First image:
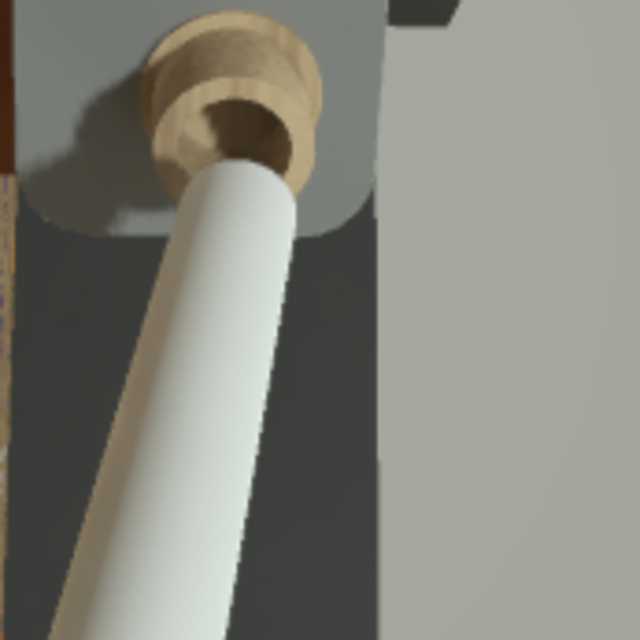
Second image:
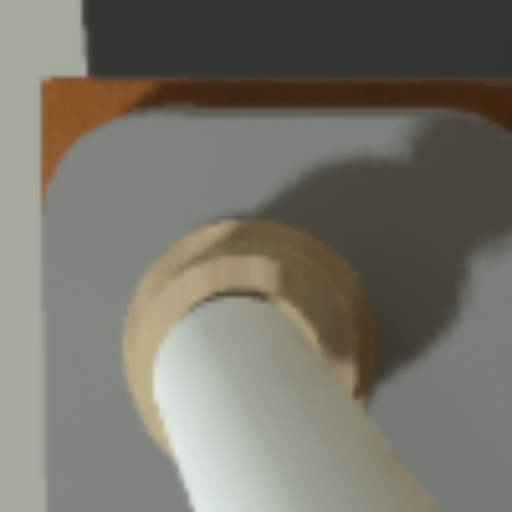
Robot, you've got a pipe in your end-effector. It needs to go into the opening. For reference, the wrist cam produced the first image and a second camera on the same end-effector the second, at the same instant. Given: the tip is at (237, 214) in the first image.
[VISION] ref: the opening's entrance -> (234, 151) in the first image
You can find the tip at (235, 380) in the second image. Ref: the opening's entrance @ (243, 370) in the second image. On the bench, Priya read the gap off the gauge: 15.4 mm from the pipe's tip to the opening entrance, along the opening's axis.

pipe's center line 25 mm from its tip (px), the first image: (215, 310)
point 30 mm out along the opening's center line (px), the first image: (242, 264)
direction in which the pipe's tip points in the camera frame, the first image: [0.19, -0.42, 0.89]
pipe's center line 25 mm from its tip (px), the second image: (264, 433)
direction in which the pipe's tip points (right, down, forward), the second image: [-0.09, -0.33, 0.94]
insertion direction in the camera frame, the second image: [0.04, -0.29, 0.96]
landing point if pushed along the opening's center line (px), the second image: (243, 358)
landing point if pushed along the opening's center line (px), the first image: (233, 158)
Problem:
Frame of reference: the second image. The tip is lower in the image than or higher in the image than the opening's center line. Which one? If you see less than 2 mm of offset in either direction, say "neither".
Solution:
neither
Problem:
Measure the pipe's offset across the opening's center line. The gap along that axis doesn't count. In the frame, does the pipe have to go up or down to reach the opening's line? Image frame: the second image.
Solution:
It has to go down in the frame.
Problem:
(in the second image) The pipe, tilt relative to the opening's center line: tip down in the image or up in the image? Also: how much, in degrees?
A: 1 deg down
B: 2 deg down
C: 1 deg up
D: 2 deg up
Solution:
D
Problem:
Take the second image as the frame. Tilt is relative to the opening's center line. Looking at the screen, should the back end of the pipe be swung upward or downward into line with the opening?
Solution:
upward
